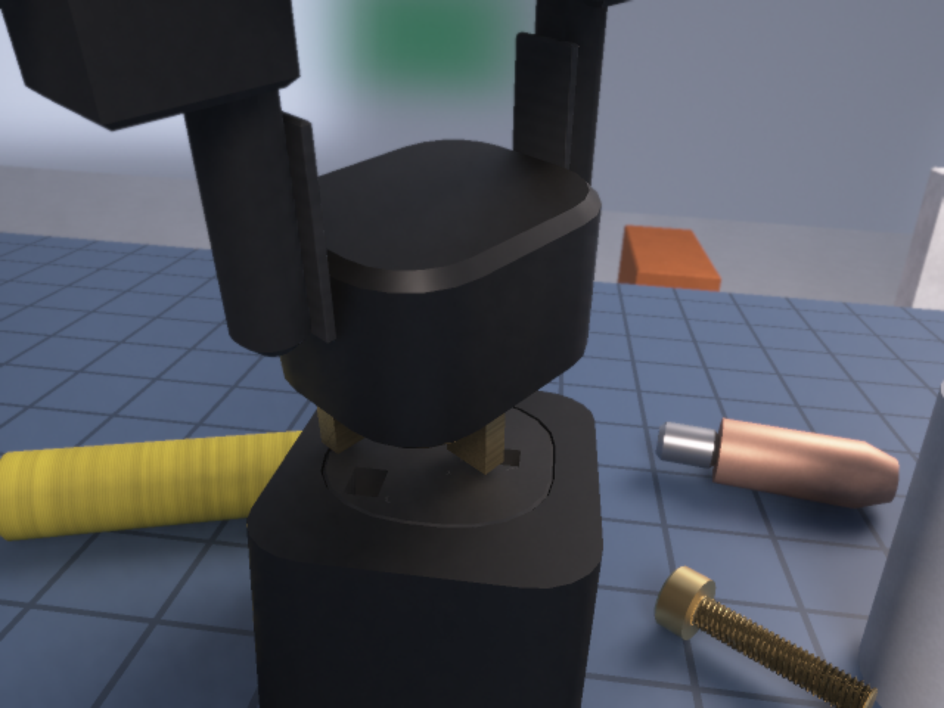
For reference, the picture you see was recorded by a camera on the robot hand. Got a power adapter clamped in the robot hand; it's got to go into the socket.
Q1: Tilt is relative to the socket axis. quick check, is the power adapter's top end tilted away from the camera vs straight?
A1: no

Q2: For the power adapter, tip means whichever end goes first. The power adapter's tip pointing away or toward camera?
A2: away

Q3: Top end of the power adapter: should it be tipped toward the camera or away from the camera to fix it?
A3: away

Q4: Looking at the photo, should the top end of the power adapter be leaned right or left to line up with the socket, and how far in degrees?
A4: Right, 3.0°

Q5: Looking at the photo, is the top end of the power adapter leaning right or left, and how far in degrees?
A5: Left, 3.0°

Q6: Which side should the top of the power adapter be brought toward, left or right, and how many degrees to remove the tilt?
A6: Right, 3.0°

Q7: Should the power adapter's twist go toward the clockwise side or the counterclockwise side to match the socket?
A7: counterclockwise

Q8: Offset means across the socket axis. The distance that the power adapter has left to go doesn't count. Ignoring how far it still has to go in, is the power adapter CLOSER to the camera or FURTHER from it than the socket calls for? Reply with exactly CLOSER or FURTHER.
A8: FURTHER

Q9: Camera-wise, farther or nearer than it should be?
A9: Farther

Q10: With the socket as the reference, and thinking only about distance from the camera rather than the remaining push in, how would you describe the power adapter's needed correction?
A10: Closer to the camera
